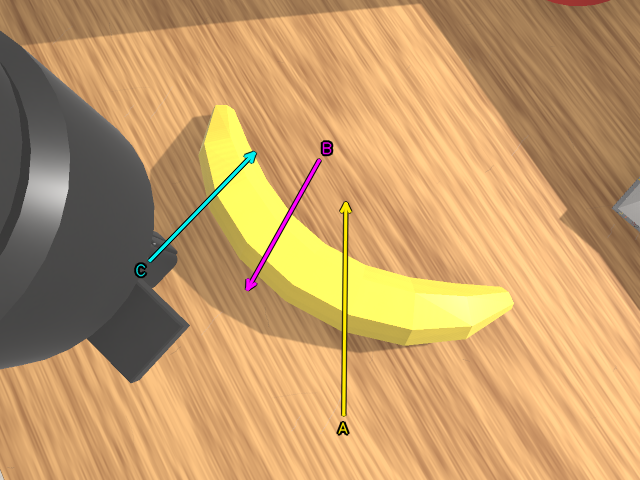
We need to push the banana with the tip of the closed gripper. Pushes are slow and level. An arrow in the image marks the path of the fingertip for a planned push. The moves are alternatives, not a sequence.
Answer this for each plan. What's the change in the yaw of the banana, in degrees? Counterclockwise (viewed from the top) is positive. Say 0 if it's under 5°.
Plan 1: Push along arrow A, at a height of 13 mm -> 33
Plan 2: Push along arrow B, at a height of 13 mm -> 38
